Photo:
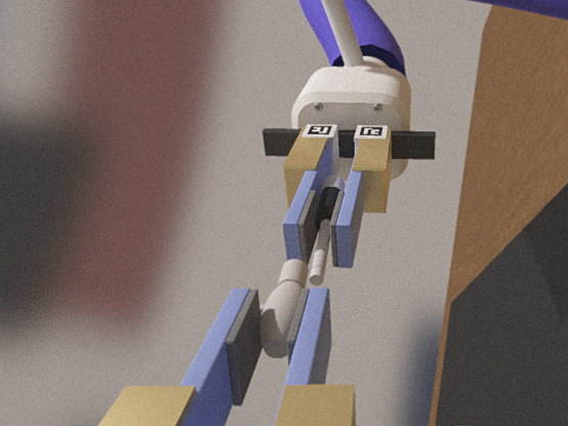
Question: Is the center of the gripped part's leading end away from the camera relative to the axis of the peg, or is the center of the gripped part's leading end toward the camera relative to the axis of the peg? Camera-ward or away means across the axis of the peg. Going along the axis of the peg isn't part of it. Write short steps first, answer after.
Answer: Leading end at [295, 269], peg at [316, 280]
Gap along the axis ≈ 0.2 mm
Pushed straight on, it lands at [295, 268]
Its miss has a component of 7.5 px toward the camera
Scale that way ≈ 2.08 px/mm
Offset = 7.5 / 2.08 = 3.6 mm
Answer: Toward
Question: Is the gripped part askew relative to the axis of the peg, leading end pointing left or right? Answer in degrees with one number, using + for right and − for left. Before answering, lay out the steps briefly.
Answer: Leading end at [295, 269]
30 mm back along its center line: [281, 327]
If it were straight, that would be at [281, 328]
The difference has a component of 0.3 px right
At about 3.13 px/mm, that's 0.3 / 3.13 = 0.1 mm
Its tail end leans asin(0.1 / 30) = 0° that way
Answer: 0
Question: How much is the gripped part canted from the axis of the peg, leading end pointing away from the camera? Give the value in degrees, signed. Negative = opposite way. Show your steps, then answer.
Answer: Leading end at [295, 269]
30 mm back along its center line: [281, 327]
If it were straight, that would be at [281, 328]
The difference has a component of 1.0 px toward the camera
At about 2.27 px/mm, that's 1.0 / 2.27 = 0.4 mm
Its tail end leans asin(0.4 / 30) = 1° that way, so its leading end points away from the camera
Answer: 1
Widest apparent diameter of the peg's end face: 14 px
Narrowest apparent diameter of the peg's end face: 11 px
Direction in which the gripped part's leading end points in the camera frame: [-0.02, -0.47, 0.89]
